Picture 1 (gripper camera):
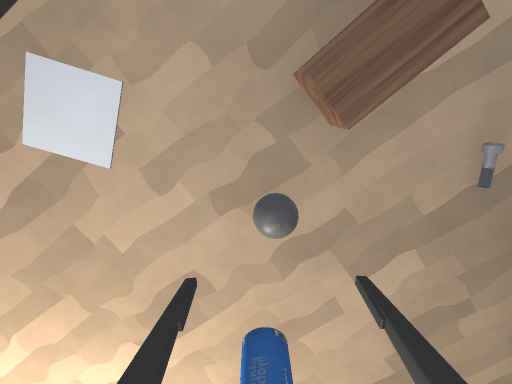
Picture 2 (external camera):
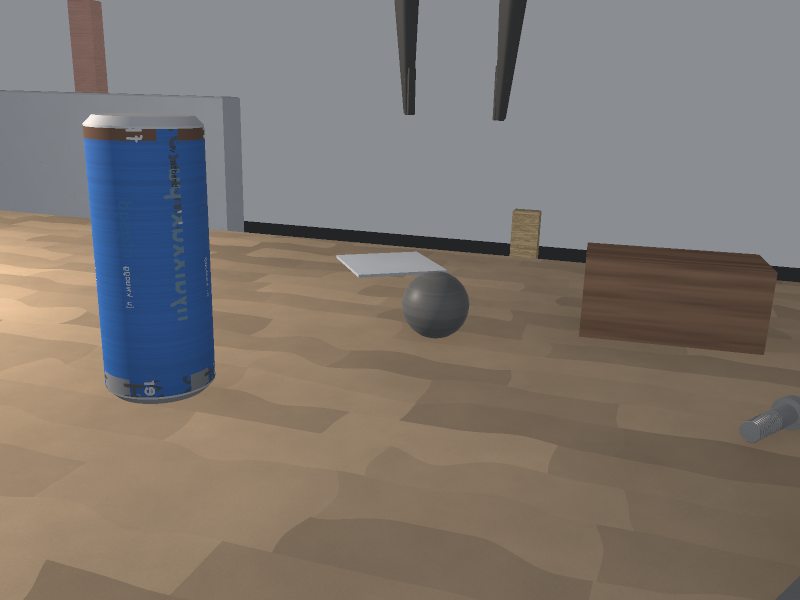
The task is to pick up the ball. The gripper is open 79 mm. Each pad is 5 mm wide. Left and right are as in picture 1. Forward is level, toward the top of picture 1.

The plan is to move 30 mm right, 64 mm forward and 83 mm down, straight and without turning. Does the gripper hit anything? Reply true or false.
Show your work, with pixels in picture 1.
Path of the gripper's tip: (276, 280) to (311, 133)
Height above the table: 133 mm to 51 mm
Nothing is in the way.
Answer: false
